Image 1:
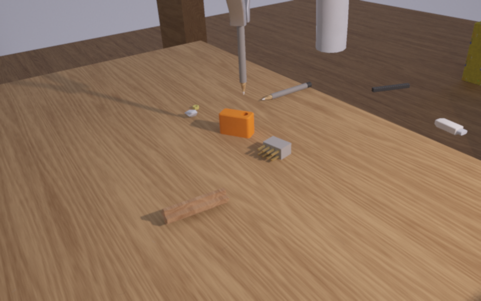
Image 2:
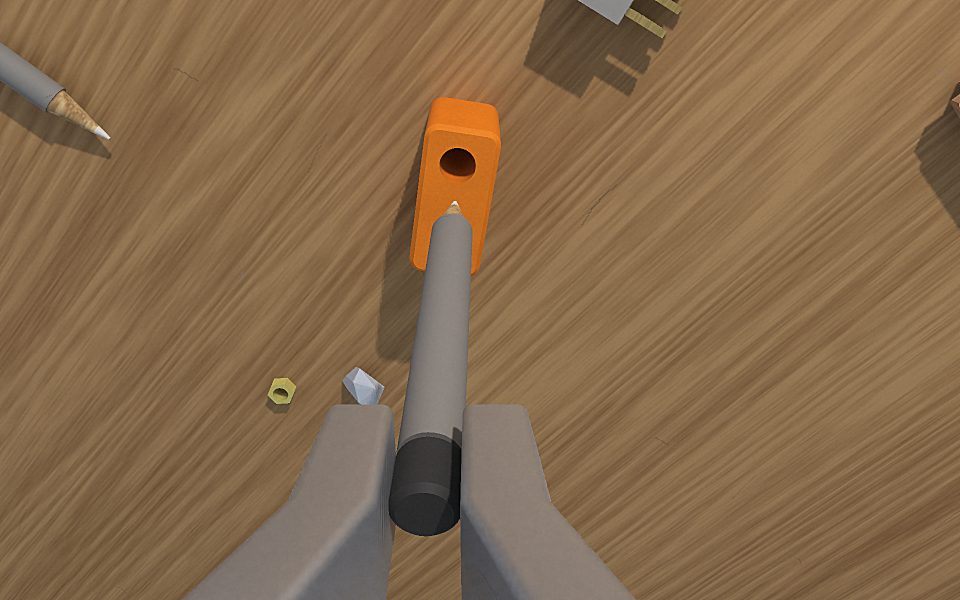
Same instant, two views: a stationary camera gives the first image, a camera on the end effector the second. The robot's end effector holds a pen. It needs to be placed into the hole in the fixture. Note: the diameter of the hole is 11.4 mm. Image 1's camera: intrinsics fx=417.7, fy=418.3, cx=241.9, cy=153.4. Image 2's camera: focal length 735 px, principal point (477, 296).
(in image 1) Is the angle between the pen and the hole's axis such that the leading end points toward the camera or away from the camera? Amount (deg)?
0.6 degrees toward
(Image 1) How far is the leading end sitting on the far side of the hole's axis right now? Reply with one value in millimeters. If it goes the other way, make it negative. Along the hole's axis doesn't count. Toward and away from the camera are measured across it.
-0.1
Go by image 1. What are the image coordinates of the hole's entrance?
(244, 113)
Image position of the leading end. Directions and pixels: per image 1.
(243, 94)
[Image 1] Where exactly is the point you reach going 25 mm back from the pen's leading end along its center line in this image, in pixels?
(242, 78)
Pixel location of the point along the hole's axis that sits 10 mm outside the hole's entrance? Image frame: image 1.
(244, 107)
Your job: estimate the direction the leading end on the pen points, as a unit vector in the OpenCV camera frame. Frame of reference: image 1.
[0.05, 0.86, 0.50]
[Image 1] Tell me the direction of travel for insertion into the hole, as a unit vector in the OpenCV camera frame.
[0.04, 0.86, 0.51]
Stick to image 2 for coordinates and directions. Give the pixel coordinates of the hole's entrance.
(457, 165)
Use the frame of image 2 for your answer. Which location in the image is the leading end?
(455, 202)
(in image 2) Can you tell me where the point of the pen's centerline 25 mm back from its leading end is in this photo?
(451, 241)
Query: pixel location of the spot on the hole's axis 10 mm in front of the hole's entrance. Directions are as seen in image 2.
(456, 176)
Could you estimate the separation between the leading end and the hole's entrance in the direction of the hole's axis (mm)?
31.2
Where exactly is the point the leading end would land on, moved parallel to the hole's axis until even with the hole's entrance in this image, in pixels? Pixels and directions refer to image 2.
(457, 164)
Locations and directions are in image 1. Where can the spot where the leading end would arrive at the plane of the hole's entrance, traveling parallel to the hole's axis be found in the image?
(244, 114)
